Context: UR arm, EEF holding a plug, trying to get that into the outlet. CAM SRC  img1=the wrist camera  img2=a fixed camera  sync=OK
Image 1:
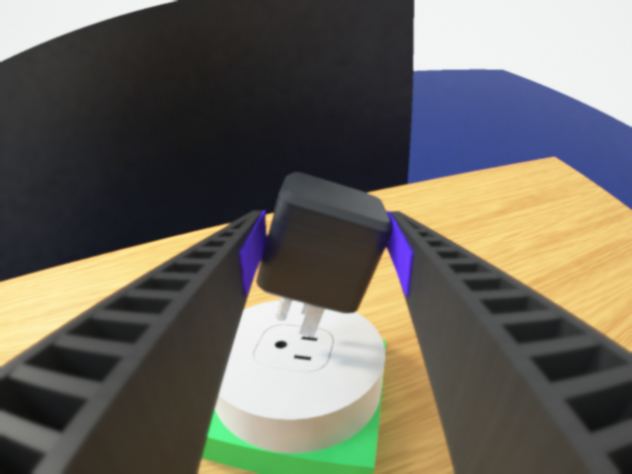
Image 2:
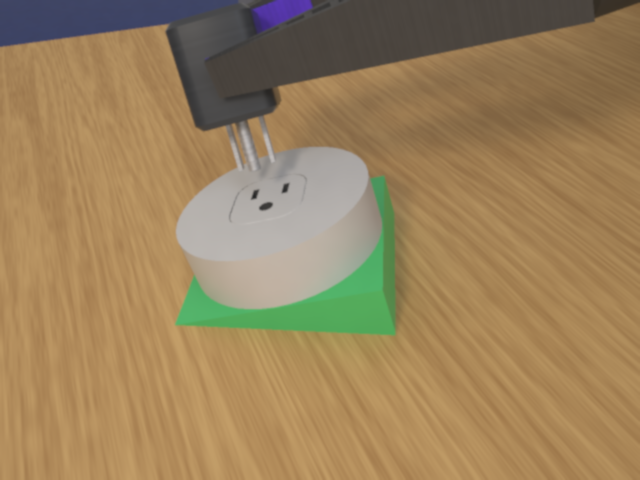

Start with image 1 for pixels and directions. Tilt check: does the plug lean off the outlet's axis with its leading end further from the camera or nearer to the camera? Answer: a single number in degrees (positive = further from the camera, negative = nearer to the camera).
4.5
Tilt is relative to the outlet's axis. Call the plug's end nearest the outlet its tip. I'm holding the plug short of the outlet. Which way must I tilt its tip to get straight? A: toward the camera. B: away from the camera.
A
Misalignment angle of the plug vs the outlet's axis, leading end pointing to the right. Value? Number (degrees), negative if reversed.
-17.7
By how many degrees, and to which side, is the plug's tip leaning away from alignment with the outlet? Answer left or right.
17.7 degrees, left
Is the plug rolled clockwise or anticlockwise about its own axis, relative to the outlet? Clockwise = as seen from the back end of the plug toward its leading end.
Anticlockwise
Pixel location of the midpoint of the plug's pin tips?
(294, 321)
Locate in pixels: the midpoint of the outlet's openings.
(294, 346)
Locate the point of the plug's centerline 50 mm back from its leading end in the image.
(333, 211)
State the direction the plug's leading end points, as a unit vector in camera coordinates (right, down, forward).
[-0.30, 0.86, 0.40]
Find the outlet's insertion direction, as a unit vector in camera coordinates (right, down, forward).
[0.01, 0.92, 0.38]
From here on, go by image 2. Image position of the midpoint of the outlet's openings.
(268, 198)
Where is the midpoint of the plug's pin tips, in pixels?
(256, 168)
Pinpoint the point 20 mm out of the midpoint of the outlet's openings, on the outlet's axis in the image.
(250, 153)
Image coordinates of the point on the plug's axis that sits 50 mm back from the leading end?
(217, 33)
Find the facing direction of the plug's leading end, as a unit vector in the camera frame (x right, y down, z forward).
[0.26, 0.93, 0.26]
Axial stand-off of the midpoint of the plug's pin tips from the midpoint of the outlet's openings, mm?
13 mm
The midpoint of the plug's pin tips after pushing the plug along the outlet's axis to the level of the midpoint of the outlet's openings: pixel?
(268, 197)
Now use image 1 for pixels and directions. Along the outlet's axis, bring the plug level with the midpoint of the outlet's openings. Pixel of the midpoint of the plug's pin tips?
(296, 346)
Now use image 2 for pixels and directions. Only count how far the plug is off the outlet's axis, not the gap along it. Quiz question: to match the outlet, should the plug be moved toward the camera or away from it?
Toward it
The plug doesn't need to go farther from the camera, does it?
No, it doesn't.
